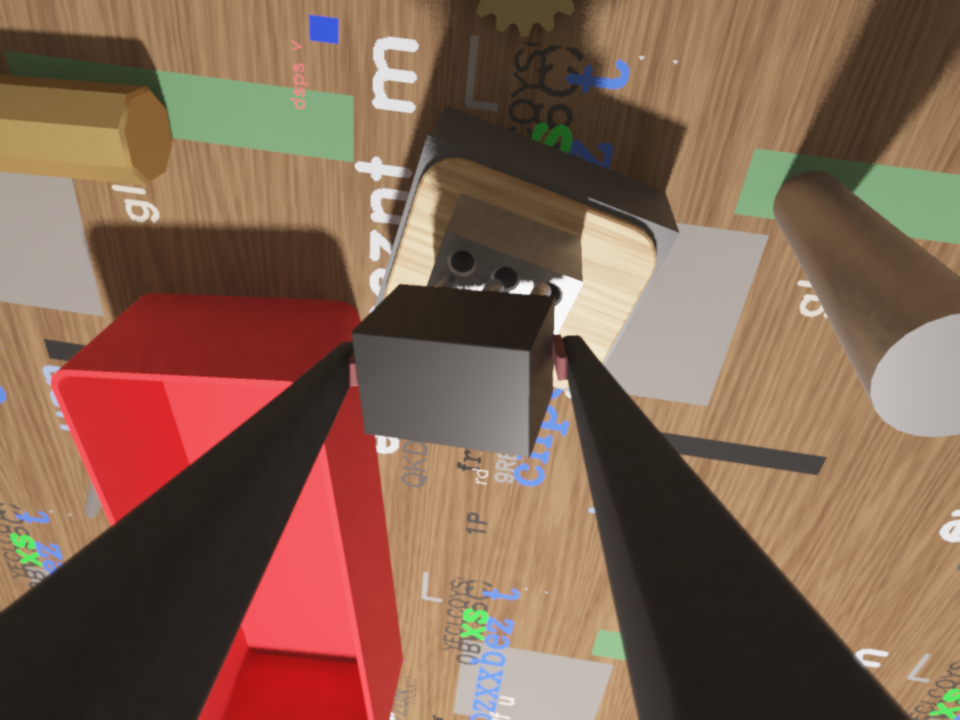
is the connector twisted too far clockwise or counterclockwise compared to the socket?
counterclockwise

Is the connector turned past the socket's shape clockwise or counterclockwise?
counterclockwise

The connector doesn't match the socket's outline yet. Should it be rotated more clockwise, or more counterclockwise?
It should be rotated more clockwise.

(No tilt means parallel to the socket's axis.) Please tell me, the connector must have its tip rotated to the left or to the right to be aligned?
To the left.

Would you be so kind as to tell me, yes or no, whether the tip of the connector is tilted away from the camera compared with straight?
Yes

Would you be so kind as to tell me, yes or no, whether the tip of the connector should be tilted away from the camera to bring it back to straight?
No
